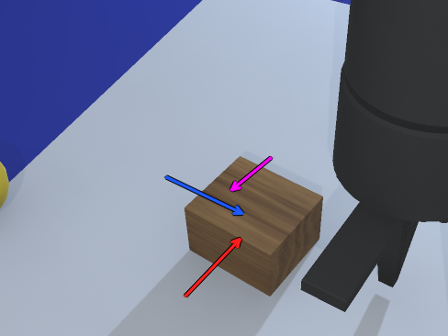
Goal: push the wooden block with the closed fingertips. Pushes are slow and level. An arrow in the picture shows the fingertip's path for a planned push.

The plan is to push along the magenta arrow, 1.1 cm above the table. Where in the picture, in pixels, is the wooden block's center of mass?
(254, 223)

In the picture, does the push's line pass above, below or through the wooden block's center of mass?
Above it

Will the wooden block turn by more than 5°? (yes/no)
yes
